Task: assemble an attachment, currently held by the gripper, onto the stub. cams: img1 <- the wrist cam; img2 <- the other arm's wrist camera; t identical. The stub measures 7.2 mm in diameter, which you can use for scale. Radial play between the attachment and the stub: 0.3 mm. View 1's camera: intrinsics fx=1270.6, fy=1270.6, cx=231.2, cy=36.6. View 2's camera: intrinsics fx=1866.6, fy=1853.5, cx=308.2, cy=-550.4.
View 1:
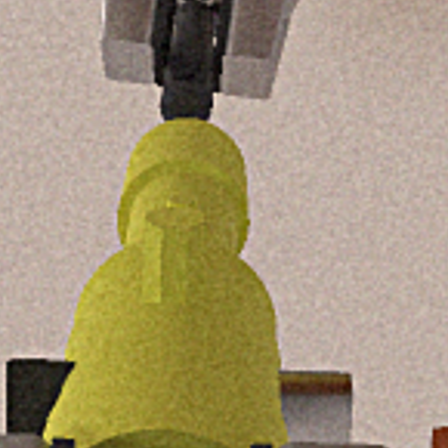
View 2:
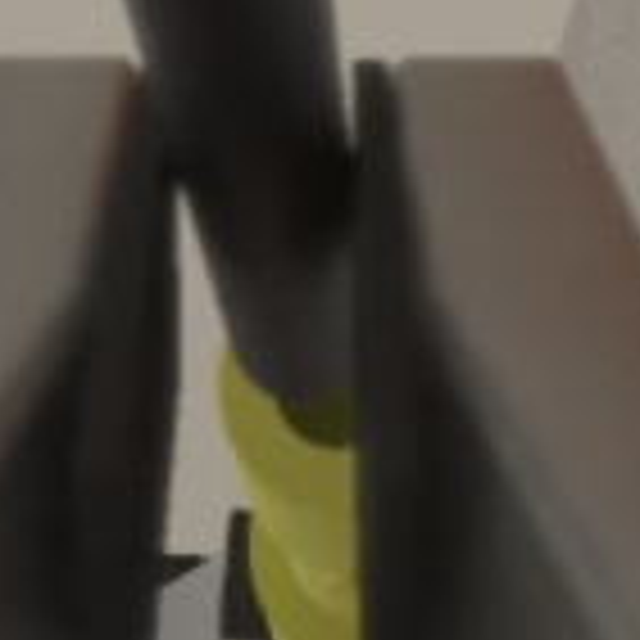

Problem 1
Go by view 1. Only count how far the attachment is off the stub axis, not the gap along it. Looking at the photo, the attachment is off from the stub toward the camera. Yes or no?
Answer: No
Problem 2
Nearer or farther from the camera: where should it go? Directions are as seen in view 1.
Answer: nearer
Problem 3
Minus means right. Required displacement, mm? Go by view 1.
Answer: 1 mm
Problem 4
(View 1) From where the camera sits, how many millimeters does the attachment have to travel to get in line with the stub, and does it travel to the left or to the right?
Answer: 1 mm, to the left
